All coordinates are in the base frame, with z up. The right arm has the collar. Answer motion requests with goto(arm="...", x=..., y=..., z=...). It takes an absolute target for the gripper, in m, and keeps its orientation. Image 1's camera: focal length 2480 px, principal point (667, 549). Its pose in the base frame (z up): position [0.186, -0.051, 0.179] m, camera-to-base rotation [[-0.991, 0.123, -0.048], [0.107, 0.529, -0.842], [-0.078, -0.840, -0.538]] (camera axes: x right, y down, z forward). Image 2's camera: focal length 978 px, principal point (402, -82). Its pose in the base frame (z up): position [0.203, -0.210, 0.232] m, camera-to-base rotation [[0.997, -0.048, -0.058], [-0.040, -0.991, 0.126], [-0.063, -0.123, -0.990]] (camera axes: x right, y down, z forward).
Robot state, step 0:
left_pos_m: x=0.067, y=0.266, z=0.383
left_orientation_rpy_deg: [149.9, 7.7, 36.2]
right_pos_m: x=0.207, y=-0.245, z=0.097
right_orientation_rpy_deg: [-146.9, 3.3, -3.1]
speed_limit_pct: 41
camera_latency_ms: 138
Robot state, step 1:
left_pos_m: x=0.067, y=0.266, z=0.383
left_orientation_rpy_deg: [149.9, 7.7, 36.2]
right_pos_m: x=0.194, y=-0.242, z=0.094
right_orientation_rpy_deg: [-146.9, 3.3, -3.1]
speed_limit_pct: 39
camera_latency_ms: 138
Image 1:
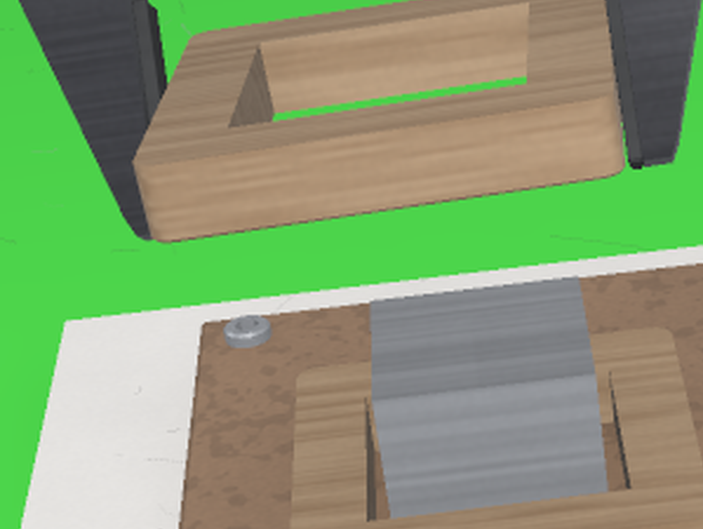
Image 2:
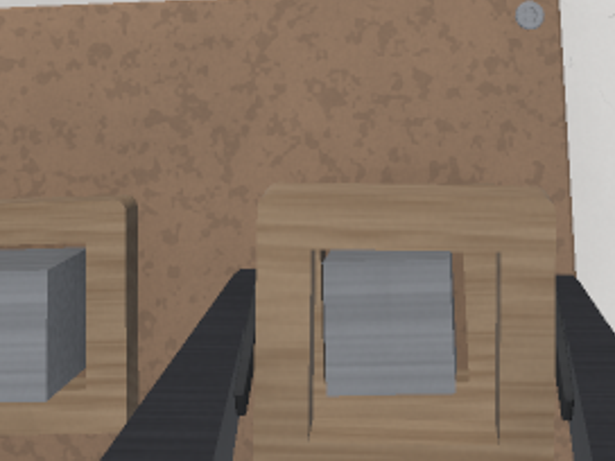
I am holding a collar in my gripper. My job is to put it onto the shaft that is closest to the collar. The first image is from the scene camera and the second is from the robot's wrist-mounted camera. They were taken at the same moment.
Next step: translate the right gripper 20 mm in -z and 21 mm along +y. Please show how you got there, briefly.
Now at x=0.194, y=-0.242, z=0.094
Move by x=0.000, y=0.021, z=-0.020
x: 0.194 + 0.000 = 0.194
y: -0.242 + 0.021 = -0.221
z: 0.094 - 0.020 = 0.074
Answer: goto(arm="right", x=0.194, y=-0.221, z=0.074)
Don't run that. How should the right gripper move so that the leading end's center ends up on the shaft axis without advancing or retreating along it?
goto(arm="right", x=0.190, y=-0.248, z=0.094)
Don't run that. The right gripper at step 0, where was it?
x=0.207, y=-0.245, z=0.097
